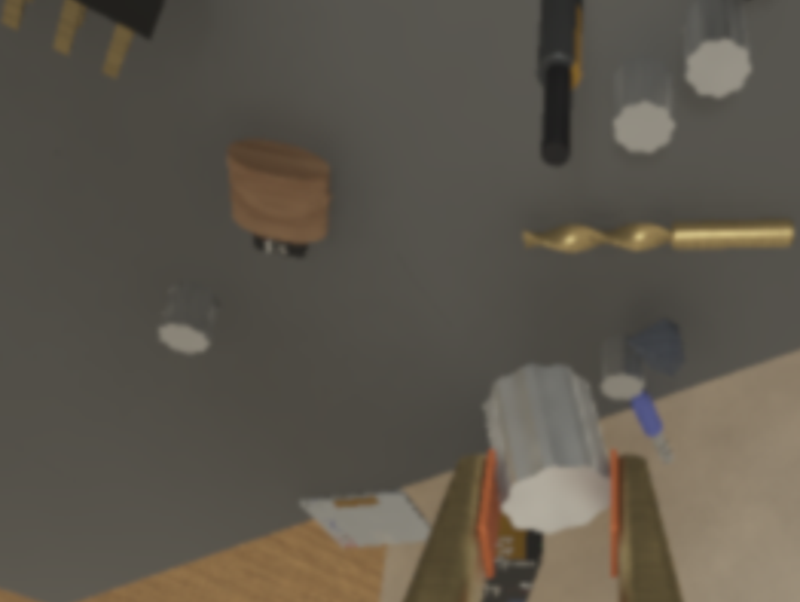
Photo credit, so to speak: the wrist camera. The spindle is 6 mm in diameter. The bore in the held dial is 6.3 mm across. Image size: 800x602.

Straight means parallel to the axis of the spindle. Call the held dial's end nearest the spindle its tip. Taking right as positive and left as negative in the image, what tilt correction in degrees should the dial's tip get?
11.3°
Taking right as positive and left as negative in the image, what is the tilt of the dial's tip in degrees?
-11.3°
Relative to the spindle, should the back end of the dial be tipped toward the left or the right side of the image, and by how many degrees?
Toward the left side, 11.3 degrees
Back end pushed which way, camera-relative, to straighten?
Away from the camera.
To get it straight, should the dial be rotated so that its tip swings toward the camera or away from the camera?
Toward the camera
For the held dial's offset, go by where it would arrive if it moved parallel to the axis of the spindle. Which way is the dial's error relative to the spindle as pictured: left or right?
Left
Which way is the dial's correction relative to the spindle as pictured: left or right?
Right
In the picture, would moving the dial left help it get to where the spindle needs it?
No
